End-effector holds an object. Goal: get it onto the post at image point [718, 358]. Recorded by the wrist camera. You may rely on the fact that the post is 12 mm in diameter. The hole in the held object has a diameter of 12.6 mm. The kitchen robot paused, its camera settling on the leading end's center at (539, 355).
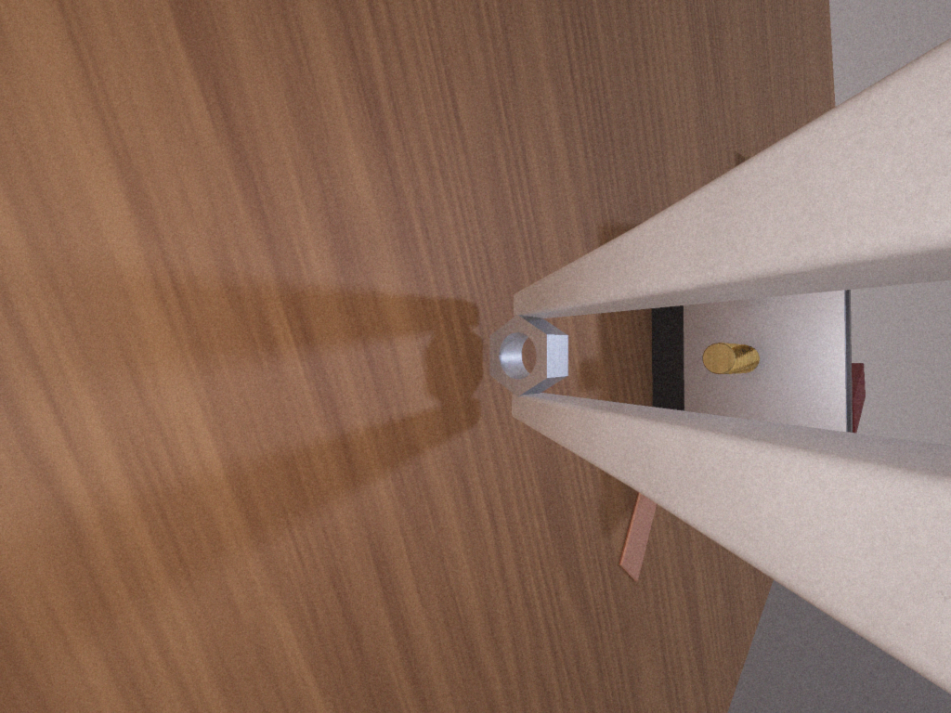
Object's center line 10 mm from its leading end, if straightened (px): (518, 354)
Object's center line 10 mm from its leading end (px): (517, 355)
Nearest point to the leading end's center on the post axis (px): (619, 356)
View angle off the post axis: 16 deg
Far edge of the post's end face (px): (702, 358)
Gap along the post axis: 81 mm
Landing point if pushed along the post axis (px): (653, 357)
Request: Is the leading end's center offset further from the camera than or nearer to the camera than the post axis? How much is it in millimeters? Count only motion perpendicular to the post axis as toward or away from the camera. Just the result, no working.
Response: Further, 24 mm
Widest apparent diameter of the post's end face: 33 px
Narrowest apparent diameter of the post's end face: 31 px
